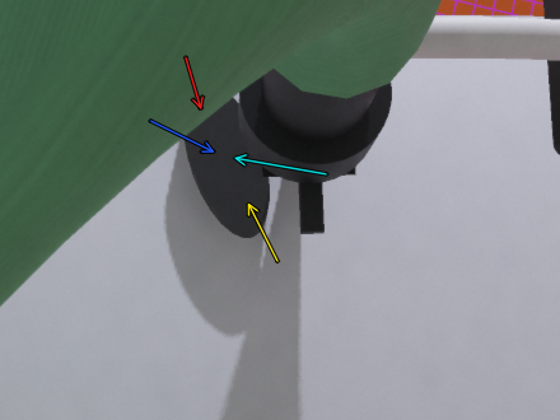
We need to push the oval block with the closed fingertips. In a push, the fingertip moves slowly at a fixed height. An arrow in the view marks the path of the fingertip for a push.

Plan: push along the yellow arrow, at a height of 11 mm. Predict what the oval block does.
It slides along with almost no turn.
